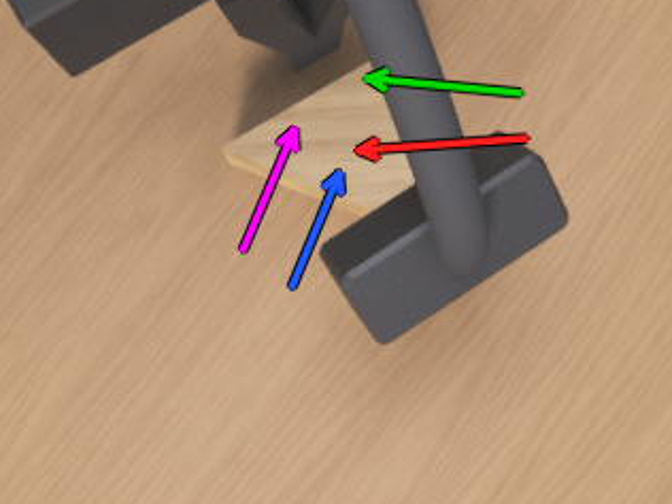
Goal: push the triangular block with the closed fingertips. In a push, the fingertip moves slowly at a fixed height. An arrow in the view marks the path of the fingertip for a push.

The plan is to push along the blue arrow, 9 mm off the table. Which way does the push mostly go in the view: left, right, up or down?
up

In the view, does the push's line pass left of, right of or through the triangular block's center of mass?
Through it

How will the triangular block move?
It slides along with almost no turn.
